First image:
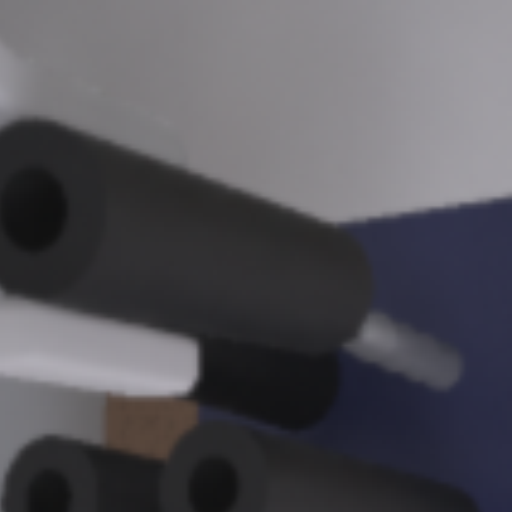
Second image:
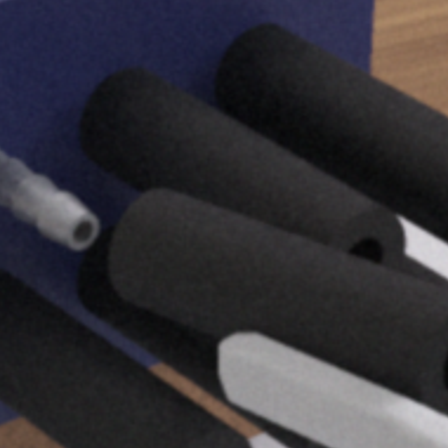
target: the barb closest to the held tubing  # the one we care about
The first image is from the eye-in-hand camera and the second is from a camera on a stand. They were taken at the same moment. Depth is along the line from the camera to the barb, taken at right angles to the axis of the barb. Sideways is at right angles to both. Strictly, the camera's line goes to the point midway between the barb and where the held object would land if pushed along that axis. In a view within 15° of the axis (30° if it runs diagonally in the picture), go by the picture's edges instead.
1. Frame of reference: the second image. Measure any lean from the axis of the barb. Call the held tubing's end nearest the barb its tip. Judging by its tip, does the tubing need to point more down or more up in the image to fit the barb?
up

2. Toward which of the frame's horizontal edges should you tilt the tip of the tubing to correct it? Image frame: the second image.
Toward the top edge

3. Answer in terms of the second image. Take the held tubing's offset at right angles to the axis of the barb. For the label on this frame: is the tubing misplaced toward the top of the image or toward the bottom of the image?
Top

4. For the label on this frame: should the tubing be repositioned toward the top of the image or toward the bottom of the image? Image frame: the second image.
Bottom

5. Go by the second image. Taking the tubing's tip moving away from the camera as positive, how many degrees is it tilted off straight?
-2°

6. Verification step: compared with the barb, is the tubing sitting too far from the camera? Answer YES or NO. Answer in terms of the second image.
NO

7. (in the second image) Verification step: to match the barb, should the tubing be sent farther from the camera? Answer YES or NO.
YES

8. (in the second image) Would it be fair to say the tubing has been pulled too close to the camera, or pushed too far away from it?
pulled
